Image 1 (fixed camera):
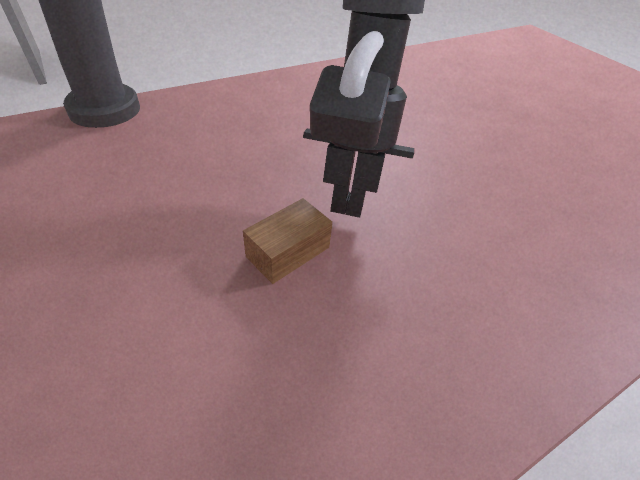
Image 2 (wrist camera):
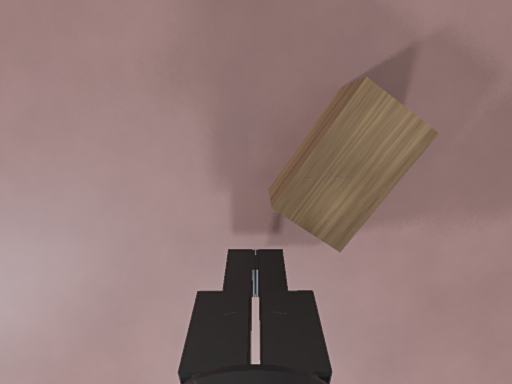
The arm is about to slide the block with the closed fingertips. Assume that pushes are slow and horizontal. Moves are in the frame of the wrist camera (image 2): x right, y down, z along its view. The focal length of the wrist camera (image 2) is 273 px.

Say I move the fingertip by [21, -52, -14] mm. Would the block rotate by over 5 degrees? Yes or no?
Yes
